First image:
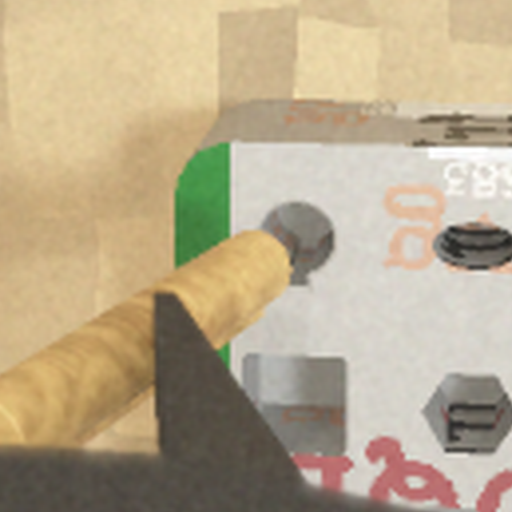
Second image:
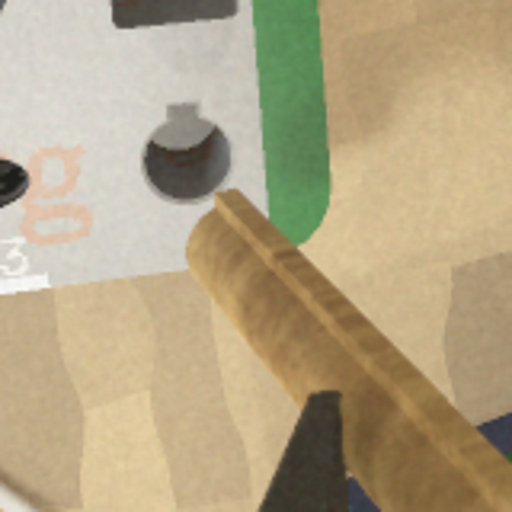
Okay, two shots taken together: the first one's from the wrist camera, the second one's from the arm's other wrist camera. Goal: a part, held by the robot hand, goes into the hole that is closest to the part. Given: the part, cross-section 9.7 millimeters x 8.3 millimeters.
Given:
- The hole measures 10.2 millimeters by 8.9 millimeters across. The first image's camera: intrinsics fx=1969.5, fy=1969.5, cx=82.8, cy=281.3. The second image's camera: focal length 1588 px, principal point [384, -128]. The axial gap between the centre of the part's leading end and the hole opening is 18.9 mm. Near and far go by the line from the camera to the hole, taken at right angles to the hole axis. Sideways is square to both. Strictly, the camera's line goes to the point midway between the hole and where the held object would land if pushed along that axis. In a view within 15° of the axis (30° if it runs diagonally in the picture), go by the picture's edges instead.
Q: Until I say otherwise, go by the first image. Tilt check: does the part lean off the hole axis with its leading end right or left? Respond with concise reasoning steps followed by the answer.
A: Leading end at [255, 266]
50 mm back along its center line: [50, 399]
If it were straight, that would be at [181, 430]
The difference has a component of 133.2 px left
At about 11.51 px/mm, that's 133.2 / 11.51 = 11.6 mm
Its tail end leans asin(11.6 / 50) = 13° that way, so its leading end points right
=> right

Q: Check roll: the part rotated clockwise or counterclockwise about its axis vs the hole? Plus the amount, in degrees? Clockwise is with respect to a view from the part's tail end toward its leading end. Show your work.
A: Across its leading end, its midline runs from [255, 308] to [256, 223]
Matched to the hole, that would run from [255, 308] to [256, 223]
So it's rolled about 0°
=> 0 degrees

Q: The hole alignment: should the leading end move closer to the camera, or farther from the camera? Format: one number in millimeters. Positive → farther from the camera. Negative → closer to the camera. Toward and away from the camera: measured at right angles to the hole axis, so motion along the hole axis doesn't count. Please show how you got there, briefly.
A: The first image: leading end at [255, 266], hole at [295, 240]
The second image: leading end at [228, 245], hole at [188, 159]
Let g be the gap along the axis, d the offset away from the first image's camera, and s the offset to the right in the first image
s ≈ -3.0 mm
In the first image it looks 4.3 mm out along the axis: 0.29 g + 0.96 d + 0.02 s = 4.3
In the second image it looks 8.4 mm out along the axis: 0.32 g - 0.84 d - 0.44 s = 8.4
Solving: g = 19.0 mm, d = -1.2 mm
=> 1.2
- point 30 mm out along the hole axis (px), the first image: [264, 317]
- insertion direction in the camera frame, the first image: [0.21, -0.29, 0.93]
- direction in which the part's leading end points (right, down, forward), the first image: [0.44, -0.24, 0.87]
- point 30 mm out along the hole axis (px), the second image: [210, 273]
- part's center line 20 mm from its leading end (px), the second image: [308, 335]
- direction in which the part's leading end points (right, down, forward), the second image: [-0.41, -0.15, 0.90]
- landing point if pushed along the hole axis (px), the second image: [212, 177]
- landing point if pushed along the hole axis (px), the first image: [276, 221]
